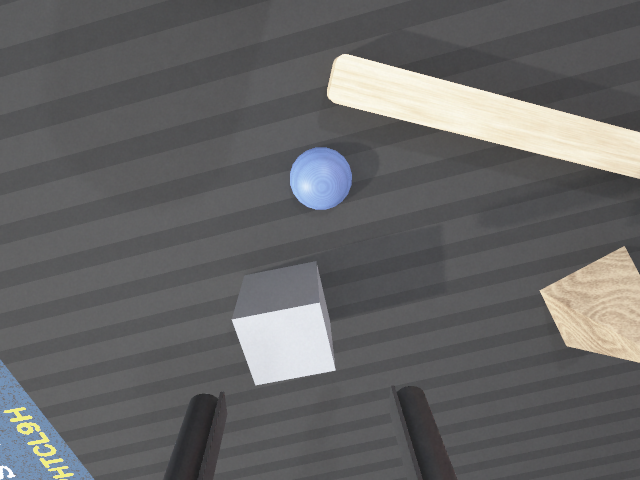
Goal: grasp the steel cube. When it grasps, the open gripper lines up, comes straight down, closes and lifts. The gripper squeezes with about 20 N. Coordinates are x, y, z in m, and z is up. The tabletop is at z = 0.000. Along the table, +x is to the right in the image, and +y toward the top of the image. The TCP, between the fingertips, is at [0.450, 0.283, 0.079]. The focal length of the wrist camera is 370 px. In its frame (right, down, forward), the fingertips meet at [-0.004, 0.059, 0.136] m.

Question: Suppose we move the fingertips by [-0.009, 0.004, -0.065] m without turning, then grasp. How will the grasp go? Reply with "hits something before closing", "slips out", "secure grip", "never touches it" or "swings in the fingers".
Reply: secure grip

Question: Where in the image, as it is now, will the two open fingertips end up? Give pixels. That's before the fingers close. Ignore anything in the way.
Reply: [230, 297] and [345, 294]

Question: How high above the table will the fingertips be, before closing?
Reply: 0.014 m

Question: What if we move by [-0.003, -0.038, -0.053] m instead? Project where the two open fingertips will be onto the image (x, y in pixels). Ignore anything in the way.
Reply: [246, 375] and [357, 371]
